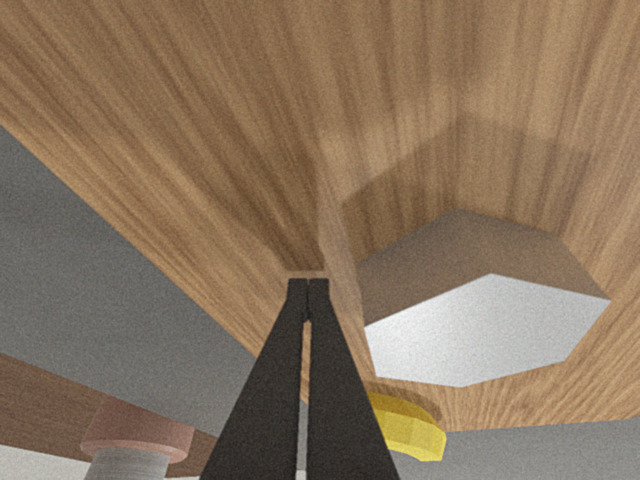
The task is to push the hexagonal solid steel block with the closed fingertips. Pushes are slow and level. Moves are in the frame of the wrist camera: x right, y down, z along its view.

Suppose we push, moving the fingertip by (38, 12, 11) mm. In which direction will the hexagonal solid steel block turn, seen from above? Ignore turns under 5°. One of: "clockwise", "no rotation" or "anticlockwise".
anticlockwise

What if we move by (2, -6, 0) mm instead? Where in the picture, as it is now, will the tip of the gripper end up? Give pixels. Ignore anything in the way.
(313, 269)

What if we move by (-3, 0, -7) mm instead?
(300, 287)

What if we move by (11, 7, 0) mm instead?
(338, 302)

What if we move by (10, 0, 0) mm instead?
(336, 283)
